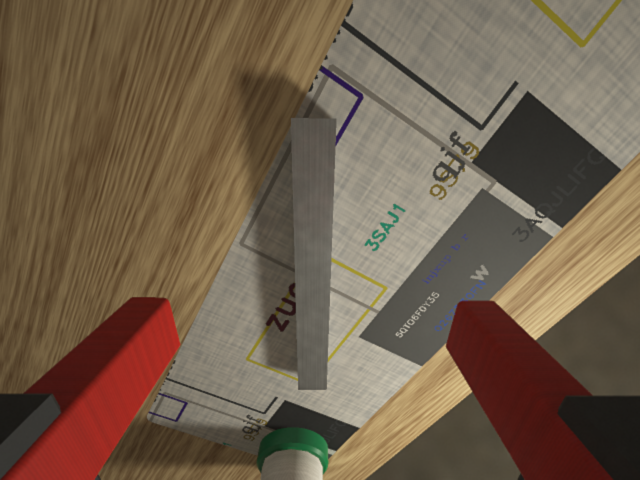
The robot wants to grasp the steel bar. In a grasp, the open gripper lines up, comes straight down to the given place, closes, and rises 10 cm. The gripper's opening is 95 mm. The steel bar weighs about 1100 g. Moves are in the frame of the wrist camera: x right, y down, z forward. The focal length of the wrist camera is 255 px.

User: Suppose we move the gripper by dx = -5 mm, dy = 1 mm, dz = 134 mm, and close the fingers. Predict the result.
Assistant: It's held firmly, and lifts cleanly.
